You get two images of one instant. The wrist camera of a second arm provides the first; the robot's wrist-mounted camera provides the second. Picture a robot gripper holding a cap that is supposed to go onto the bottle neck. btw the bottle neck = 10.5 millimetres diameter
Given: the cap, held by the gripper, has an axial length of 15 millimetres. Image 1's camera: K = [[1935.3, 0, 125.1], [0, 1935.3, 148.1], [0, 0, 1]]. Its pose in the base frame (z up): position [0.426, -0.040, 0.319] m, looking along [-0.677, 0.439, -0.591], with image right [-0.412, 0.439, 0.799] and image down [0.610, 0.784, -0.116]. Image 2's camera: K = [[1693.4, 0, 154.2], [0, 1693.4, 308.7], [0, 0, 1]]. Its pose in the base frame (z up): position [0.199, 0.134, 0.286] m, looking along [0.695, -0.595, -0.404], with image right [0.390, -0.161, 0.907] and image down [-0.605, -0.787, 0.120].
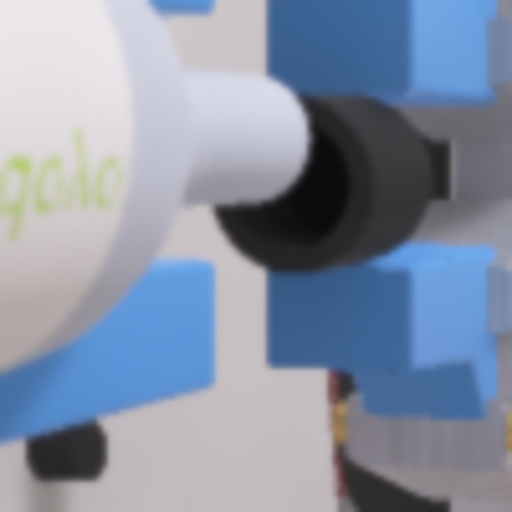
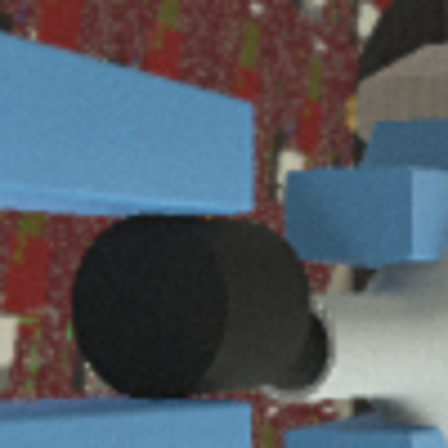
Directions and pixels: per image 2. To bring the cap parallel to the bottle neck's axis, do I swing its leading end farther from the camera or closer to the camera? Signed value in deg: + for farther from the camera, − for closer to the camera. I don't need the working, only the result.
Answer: -0.6
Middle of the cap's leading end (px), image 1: [289, 184]
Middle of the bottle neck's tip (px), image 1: [249, 138]
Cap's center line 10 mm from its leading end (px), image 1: [332, 180]
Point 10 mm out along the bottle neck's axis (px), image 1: [295, 139]
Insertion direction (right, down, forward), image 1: [-0.45, 0.00, -0.89]
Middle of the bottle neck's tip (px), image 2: [289, 347]
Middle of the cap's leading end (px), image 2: [236, 305]
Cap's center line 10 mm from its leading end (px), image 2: [178, 306]
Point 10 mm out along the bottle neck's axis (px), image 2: [235, 348]
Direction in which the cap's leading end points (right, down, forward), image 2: [0.54, -0.01, 0.84]
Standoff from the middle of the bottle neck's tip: 9.3 mm
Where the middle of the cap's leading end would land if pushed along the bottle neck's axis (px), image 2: [286, 306]
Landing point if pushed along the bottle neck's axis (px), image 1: [246, 186]
